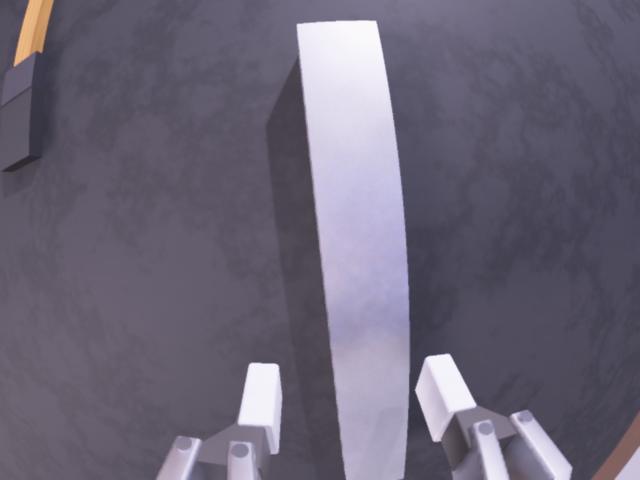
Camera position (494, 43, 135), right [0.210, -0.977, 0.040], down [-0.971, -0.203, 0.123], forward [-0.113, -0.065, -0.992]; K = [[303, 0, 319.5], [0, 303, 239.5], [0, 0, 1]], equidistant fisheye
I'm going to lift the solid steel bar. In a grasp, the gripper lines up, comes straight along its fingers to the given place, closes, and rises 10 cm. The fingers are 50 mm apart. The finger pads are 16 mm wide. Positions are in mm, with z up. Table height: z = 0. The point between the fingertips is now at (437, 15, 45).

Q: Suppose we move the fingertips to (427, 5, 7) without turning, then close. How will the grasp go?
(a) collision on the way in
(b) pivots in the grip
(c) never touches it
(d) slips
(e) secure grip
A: b
